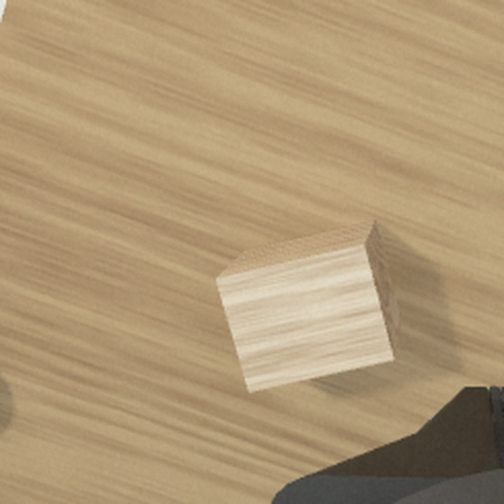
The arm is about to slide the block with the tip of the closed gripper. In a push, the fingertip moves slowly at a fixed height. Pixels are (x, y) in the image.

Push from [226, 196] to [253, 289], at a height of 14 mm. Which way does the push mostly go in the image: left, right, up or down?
down

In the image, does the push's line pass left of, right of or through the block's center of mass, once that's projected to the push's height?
Left of it

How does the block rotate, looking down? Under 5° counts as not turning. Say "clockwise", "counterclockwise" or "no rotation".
counterclockwise
